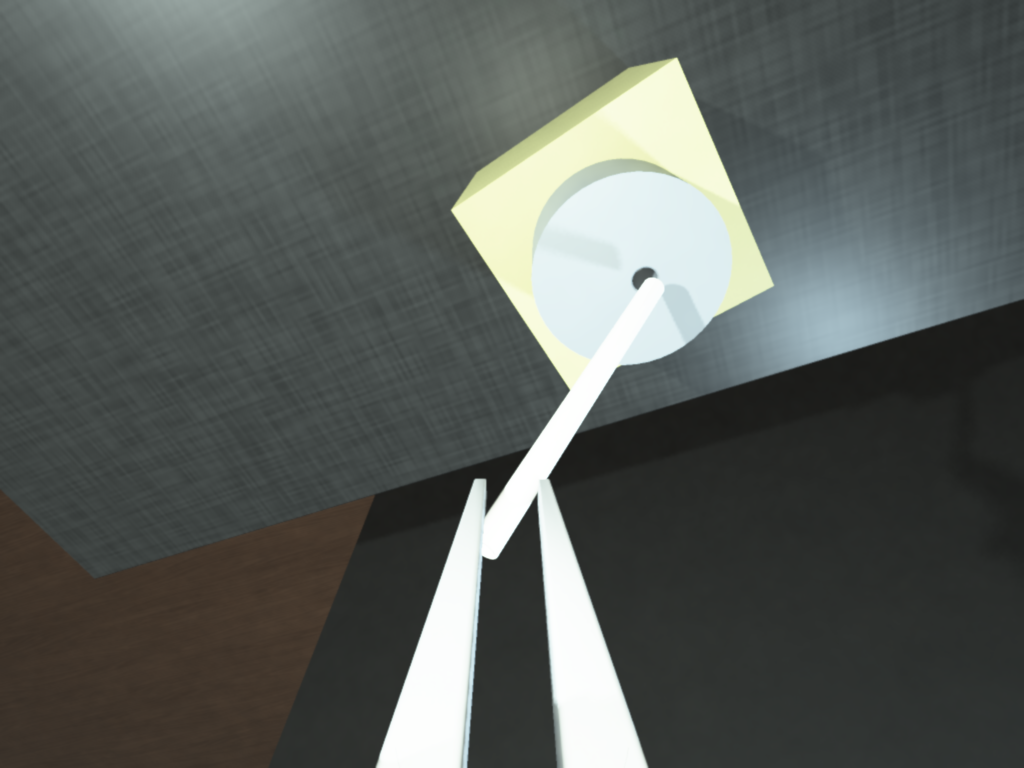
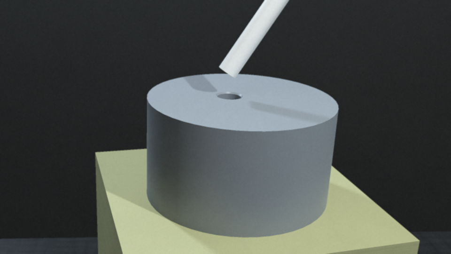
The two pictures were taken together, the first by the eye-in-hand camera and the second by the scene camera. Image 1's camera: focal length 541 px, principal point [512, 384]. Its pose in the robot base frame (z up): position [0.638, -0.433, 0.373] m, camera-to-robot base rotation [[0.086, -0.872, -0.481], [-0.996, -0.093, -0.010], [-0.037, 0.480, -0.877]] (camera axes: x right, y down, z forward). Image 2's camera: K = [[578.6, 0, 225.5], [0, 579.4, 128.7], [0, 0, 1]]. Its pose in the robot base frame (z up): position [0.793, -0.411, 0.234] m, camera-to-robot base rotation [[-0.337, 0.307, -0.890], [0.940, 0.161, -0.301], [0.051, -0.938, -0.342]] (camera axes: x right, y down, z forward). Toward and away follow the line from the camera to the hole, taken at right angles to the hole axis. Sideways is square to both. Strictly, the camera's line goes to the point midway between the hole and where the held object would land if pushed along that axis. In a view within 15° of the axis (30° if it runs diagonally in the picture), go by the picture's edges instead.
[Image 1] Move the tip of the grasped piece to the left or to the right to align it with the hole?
left
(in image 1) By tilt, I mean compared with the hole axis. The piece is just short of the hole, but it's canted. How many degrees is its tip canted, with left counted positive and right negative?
-33°
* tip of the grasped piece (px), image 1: [653, 287]
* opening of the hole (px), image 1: [645, 280]
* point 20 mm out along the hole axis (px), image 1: [655, 297]
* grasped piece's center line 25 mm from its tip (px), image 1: [628, 325]
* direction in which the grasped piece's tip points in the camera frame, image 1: [0.50, -0.64, 0.58]
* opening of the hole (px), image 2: [229, 95]
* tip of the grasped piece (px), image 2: [227, 72]
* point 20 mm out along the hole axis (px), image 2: [232, 47]
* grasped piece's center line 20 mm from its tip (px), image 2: [255, 31]
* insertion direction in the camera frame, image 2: [-0.05, 0.94, 0.34]
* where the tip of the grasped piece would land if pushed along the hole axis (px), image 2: [225, 95]
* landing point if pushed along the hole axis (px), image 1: [648, 279]
